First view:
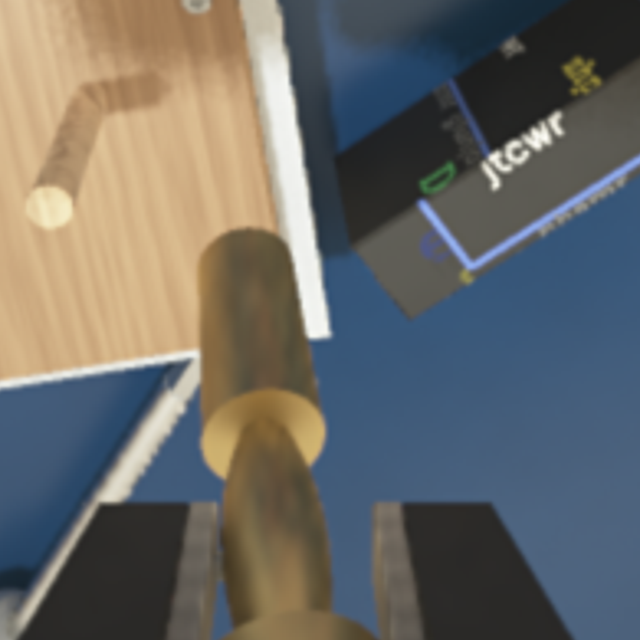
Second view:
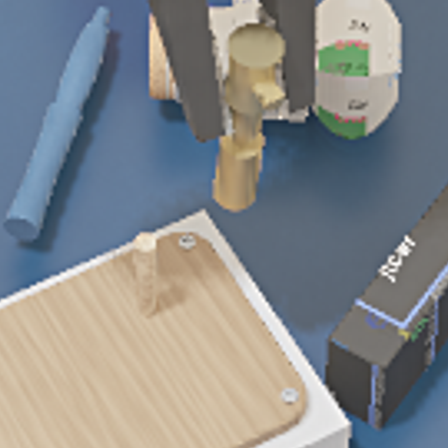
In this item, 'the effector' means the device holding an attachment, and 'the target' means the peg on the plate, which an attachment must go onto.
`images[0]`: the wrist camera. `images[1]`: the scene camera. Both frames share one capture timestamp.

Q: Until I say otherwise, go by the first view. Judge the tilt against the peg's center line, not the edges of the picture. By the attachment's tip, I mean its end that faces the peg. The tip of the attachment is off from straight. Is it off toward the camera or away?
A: toward

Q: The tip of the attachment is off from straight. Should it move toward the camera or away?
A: away

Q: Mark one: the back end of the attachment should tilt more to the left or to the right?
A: left

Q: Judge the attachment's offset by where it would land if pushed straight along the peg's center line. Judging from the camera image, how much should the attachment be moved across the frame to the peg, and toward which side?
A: 21.7 mm toward the left

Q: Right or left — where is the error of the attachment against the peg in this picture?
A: Right
